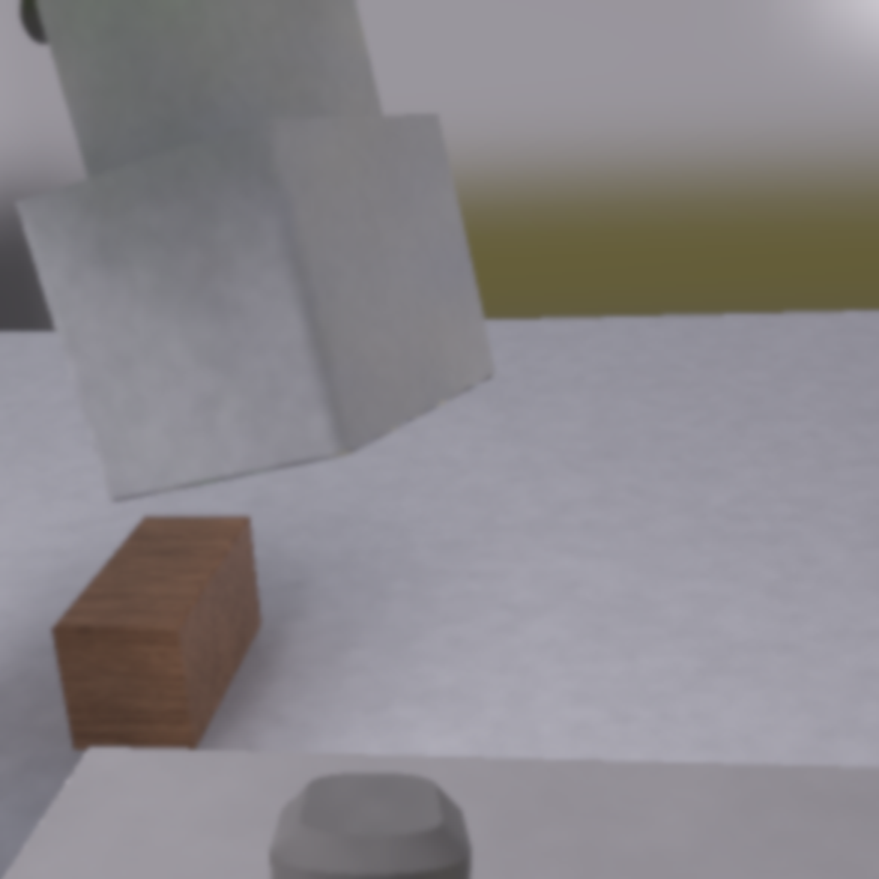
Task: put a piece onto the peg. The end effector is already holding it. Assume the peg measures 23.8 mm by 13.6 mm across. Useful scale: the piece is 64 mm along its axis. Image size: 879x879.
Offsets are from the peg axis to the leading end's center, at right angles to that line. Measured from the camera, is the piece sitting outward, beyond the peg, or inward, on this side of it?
Outward
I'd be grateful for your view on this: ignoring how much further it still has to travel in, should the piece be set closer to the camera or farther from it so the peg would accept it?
closer
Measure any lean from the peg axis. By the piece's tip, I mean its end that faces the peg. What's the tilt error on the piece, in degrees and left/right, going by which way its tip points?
14.5° right
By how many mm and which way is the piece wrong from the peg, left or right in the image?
3.7 mm left
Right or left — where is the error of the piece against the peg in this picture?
Left
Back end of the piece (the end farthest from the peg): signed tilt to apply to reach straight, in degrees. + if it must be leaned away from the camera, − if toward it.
8.1°
